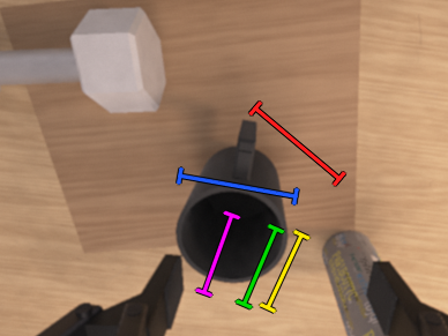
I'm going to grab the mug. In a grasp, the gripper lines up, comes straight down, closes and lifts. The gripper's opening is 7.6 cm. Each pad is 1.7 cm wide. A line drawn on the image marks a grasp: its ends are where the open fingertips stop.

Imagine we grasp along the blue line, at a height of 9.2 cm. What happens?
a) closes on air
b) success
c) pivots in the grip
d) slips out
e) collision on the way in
d
